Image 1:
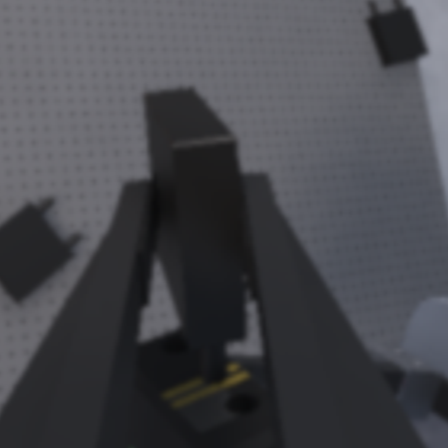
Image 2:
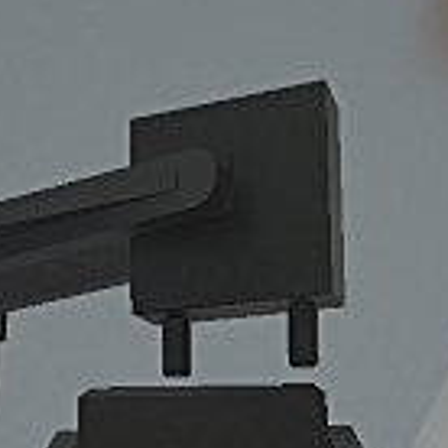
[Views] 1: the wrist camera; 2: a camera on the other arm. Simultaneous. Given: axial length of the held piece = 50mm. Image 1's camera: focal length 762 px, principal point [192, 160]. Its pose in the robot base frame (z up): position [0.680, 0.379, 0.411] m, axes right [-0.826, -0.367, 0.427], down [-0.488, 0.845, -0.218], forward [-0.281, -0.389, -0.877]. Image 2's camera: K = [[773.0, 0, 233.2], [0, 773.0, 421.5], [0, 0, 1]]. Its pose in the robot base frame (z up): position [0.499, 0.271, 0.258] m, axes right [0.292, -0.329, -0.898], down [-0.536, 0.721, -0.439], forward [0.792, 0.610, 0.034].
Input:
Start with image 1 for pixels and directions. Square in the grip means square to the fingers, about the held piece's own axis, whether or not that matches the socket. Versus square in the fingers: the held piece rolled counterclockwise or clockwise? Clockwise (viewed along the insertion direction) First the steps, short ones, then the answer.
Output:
Across its leading end, its midline runs from [189, 347] to [214, 343]
Square in the fingers, that would run from [189, 345] to [214, 344]
So it's rolled about 11° counterclockwise
=> Counterclockwise
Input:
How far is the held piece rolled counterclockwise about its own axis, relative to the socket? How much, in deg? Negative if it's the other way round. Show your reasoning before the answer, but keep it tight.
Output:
Across its leading end, its midline runs from [189, 347] to [214, 343]
Matched to the socket, that would run from [191, 349] to [212, 340]
So it's rolled about 20° clockwise
=> -20
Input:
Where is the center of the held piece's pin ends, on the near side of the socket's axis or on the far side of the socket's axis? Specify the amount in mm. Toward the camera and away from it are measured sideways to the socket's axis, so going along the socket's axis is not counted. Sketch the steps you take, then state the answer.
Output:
Image 1: leading end at [201, 345], socket at [206, 370]
Image 2: leading end at [238, 372], socket at [214, 390]
Let g be the gap along the axis, d the offset away from image 1's camera, and s the offset to the right in image 1
s ≈ -0.6 mm
In image 1 it looks 5.2 mm out along the axis: 0.83 g + 0.56 d = 5.2
In image 2 it looks 4.5 mm across the axis (right is positive): 0.86 d - 0.5 s = 4.5
Solving: g = 3.0 mm, d = 4.9 mm
=> 4.9 mm to the far side
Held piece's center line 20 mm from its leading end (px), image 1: [195, 257]
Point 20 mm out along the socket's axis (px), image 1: [200, 282]
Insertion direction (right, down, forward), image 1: [0.07, 0.94, 0.32]
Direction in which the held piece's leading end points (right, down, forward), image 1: [0.07, 0.94, 0.32]
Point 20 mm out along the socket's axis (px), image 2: [212, 284]
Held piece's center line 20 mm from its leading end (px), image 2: [236, 265]
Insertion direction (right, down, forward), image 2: [0.02, 0.99, -0.10]
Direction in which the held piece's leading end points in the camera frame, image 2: [0.02, 0.99, -0.10]
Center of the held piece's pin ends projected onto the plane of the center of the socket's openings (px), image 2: [238, 388]
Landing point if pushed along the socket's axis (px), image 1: [202, 357]
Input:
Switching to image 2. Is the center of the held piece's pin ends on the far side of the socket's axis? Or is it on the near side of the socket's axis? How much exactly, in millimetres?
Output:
1.9 mm to the near side
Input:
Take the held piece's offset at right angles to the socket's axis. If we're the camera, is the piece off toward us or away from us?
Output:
toward us
